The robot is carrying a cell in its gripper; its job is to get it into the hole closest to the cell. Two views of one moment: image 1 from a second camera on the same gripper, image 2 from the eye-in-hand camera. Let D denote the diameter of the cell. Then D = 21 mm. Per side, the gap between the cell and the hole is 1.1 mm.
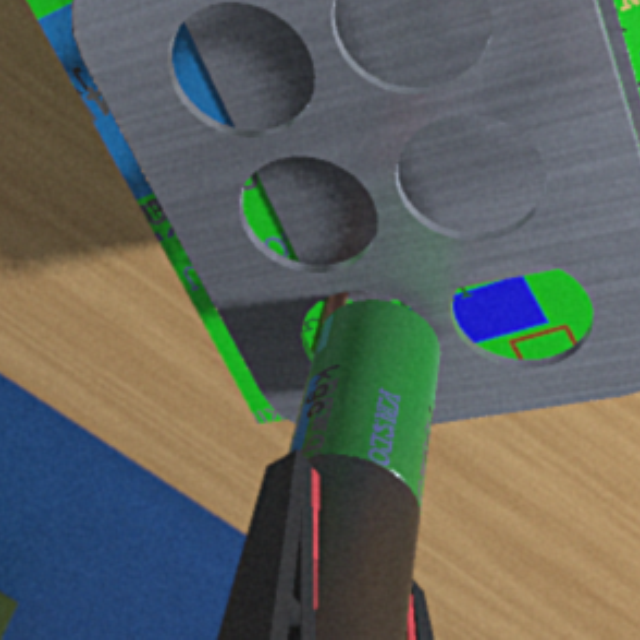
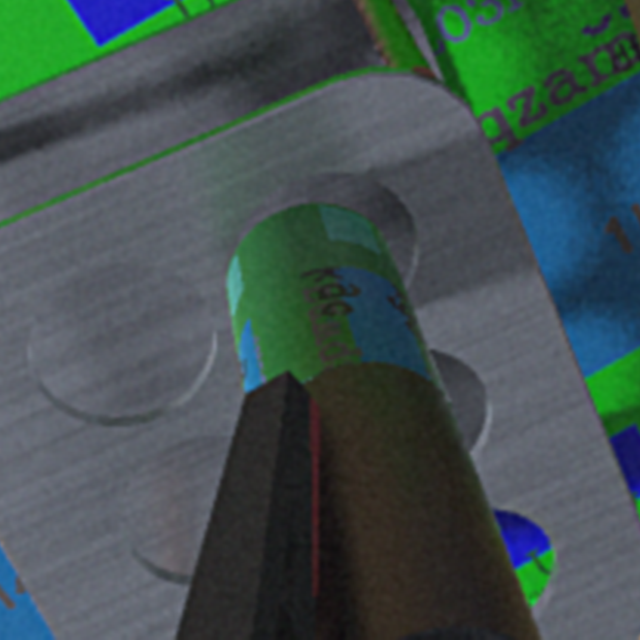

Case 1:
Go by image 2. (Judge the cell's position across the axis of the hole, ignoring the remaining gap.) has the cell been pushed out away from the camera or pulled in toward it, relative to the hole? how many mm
pushed out away from the camera, 0.9 mm

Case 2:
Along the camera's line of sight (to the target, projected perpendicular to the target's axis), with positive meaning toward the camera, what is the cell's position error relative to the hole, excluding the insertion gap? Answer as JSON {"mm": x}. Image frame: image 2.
{"mm": -0.9}

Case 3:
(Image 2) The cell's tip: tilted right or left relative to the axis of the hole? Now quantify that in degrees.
0 degrees
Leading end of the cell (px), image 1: [379, 345]
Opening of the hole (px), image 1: [366, 343]
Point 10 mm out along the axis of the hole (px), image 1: [358, 383]
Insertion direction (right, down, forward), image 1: [0.18, -0.50, 0.85]
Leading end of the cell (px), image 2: [310, 277]
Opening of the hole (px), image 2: [327, 256]
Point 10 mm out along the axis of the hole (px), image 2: [341, 299]
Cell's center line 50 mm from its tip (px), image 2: [389, 562]
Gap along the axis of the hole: 2.0 mm
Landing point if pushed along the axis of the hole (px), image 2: [308, 269]
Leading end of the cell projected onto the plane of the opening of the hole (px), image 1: [381, 337]

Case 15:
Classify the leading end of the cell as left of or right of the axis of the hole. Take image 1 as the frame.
Right

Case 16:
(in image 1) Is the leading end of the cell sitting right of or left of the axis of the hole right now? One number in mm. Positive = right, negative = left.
2.2
